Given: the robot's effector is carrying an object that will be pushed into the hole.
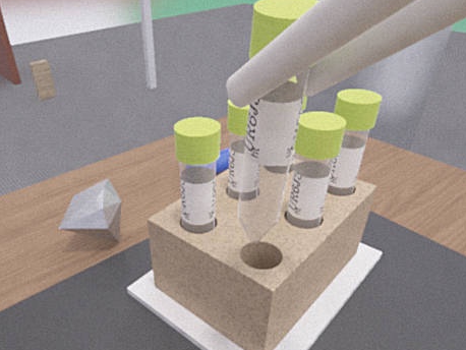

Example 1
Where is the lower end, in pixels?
(254, 240)

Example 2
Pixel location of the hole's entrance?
(261, 254)

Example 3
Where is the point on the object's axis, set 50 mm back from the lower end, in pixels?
(268, 151)

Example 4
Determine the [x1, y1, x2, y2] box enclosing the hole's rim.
[239, 241, 282, 269]

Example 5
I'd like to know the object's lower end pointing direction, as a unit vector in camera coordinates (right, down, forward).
[0.03, 0.72, 0.70]

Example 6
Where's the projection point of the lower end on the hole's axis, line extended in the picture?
(263, 238)

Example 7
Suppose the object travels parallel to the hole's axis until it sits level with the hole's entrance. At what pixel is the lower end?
(252, 256)

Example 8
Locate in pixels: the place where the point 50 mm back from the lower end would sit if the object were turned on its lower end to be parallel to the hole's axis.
(263, 142)

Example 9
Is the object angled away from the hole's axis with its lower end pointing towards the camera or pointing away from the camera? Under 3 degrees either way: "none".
Away

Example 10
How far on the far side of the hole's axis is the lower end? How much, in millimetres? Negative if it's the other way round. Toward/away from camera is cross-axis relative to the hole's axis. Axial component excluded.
-2.1

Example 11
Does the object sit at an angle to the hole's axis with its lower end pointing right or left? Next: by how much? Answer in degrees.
Left, 2 degrees

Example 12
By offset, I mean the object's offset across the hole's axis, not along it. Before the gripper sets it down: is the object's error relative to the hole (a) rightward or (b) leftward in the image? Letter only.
b

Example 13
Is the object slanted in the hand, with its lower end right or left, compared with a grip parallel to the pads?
Right

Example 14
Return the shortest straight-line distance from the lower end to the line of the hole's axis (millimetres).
4.5 mm
